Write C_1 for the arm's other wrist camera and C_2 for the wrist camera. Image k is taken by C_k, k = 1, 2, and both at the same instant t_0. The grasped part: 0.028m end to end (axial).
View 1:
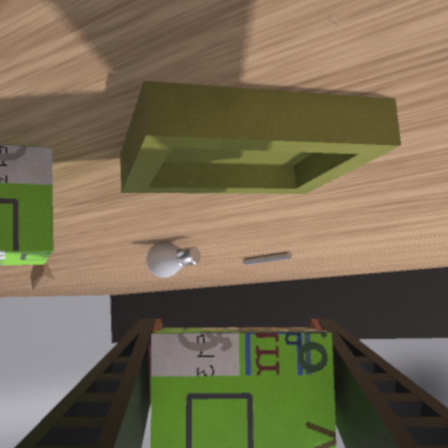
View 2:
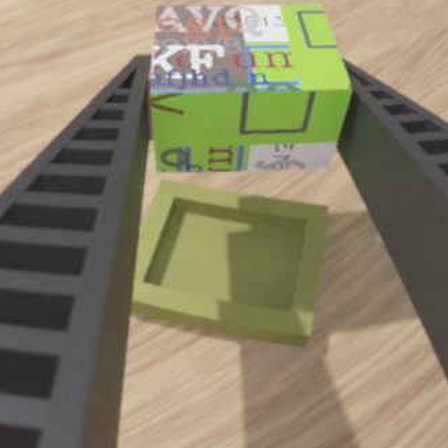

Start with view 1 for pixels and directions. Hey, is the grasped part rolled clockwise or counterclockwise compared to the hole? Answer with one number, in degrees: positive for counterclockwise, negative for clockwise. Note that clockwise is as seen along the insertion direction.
+16.1

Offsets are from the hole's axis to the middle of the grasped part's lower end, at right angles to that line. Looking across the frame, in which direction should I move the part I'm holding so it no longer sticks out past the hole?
To the right.

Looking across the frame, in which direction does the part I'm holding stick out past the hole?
To the left.

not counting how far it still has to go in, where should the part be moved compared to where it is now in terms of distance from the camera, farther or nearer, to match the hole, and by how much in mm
nearer, 17 mm

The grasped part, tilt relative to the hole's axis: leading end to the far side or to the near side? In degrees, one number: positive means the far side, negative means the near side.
+0.9

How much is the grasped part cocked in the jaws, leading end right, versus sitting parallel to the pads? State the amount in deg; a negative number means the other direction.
-0.3

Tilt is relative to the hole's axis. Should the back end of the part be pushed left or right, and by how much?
Right, 3.1°

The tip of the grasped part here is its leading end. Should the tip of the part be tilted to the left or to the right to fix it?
The tip should be tilted to the left.

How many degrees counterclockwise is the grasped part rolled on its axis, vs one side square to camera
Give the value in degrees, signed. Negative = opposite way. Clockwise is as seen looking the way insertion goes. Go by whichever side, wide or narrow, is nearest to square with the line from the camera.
-3.2
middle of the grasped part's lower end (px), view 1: (237, 329)
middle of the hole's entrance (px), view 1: (245, 172)
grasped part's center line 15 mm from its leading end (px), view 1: (238, 385)
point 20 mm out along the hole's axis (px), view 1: (251, 249)
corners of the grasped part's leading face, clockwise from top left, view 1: (151, 332), (164, 328), (305, 327), (331, 331)
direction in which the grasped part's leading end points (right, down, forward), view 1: [-0.01, -0.99, 0.15]
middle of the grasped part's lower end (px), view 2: (239, 124)
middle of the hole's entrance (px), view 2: (228, 251)
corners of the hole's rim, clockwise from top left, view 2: (174, 196), (307, 219), (291, 312), (142, 282)
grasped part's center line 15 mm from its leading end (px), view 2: (243, 84)
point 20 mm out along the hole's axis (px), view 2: (228, 217)
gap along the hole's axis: 40 mm
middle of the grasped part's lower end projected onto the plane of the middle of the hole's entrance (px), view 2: (236, 207)
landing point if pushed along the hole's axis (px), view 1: (228, 188)
